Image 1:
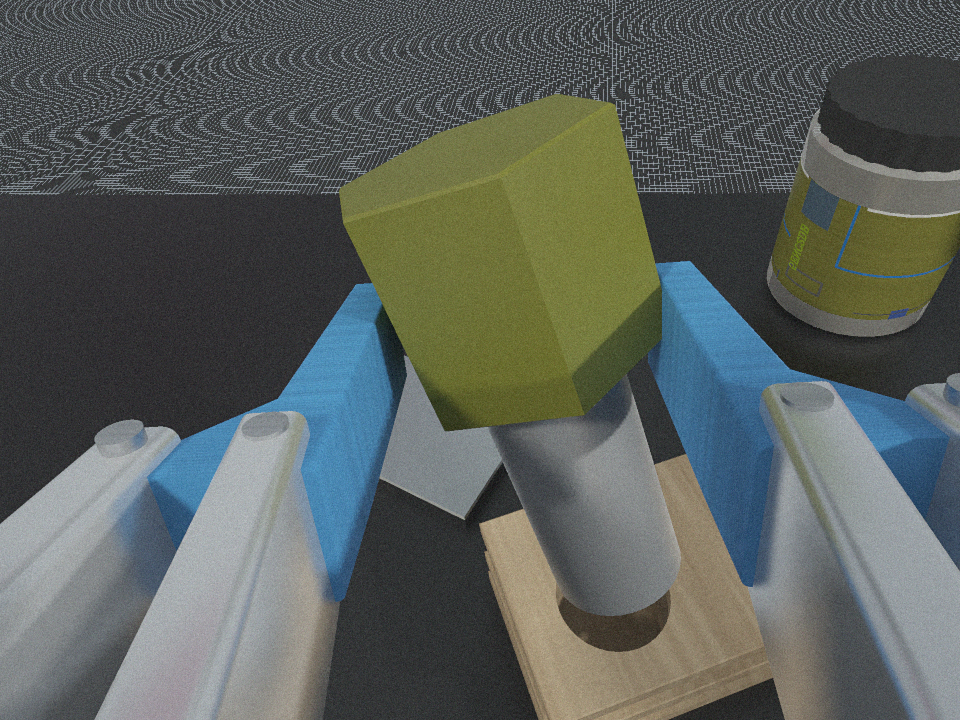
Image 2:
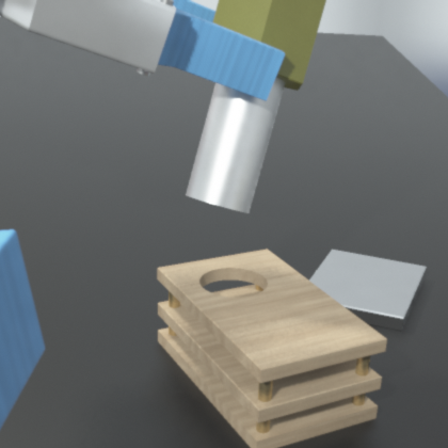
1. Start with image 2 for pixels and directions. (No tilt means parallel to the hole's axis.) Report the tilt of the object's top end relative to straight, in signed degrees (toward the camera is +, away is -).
-18°
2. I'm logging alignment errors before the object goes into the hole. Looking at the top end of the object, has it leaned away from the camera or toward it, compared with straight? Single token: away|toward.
away
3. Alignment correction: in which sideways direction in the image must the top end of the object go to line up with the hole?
Left
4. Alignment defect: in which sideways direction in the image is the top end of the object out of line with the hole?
Right
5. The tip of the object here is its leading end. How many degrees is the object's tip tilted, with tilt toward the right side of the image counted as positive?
-13°
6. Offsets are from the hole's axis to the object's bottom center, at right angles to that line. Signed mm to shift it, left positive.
-7.7 mm
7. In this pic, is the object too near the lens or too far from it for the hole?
Too far
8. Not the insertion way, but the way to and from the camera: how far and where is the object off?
0.8 mm too far from the camera
